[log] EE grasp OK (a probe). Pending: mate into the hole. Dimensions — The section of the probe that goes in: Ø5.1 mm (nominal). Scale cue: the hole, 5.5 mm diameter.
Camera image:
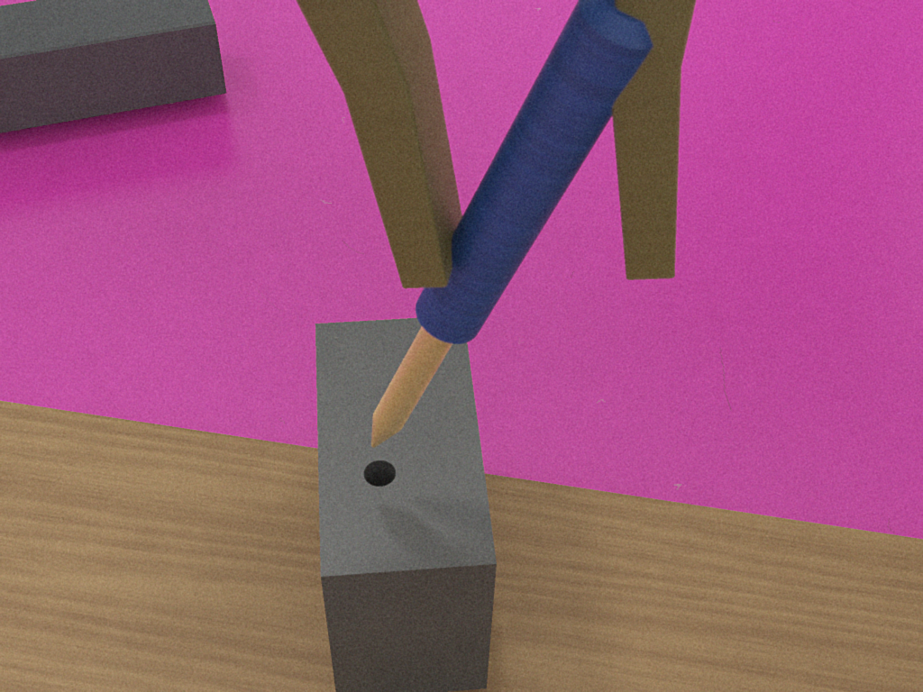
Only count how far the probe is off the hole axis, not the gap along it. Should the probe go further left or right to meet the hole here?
right

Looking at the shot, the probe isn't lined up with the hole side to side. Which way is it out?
Left

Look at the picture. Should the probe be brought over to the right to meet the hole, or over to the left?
right

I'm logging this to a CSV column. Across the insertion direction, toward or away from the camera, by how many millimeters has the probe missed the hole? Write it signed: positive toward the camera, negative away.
2.3

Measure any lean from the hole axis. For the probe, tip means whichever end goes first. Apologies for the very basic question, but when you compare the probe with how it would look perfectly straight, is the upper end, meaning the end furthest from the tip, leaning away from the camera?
No

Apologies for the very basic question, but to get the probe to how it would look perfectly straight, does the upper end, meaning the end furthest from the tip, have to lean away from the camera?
Yes

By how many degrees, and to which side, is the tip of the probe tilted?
20° to the left

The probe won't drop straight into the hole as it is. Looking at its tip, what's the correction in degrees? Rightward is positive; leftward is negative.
+20°
